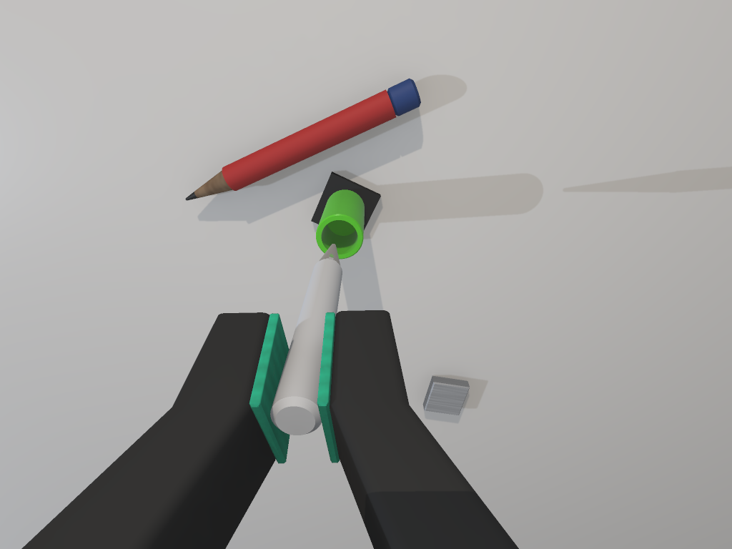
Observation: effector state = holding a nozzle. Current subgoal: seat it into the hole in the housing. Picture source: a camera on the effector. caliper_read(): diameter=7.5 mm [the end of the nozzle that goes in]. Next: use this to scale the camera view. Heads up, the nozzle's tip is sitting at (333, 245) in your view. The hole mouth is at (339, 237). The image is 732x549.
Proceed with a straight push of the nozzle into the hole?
Yes. It's lined up and straight, so guide it straight in.
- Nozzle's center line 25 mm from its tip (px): (325, 280)
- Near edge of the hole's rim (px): (343, 220)
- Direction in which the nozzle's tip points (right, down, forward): [0.00, -0.44, 0.90]
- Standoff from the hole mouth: 8.6 mm
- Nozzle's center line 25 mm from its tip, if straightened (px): (325, 280)
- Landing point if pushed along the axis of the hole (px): (335, 236)
